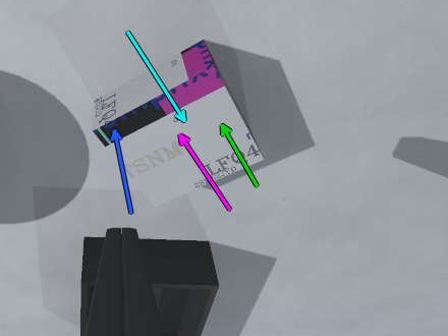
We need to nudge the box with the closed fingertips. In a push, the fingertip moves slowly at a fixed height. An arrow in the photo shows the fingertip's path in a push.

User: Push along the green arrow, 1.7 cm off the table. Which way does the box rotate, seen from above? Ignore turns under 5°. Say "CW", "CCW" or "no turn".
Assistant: CCW
